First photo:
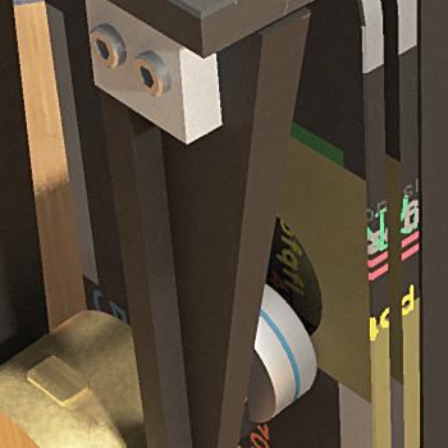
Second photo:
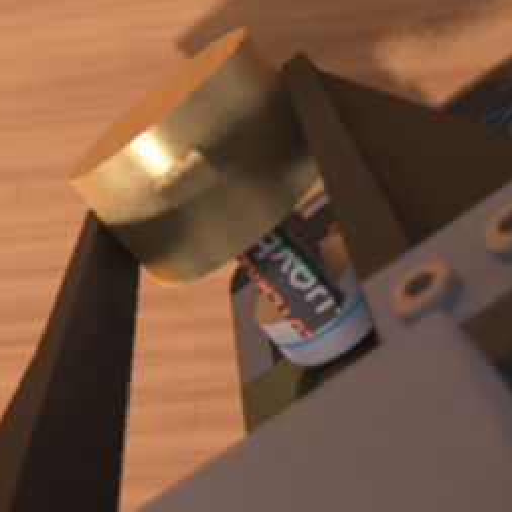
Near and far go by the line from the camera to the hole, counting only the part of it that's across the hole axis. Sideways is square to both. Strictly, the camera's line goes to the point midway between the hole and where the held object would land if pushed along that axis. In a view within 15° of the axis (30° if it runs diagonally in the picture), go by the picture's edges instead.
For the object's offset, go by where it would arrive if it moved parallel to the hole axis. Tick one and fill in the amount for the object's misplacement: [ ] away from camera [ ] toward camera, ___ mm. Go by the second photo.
Away from camera, 12 mm
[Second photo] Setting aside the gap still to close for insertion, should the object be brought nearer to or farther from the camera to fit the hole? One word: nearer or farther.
nearer
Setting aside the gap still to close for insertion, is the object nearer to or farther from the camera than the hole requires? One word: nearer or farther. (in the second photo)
farther
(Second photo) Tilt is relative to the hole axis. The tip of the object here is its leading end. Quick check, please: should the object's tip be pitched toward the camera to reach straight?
No
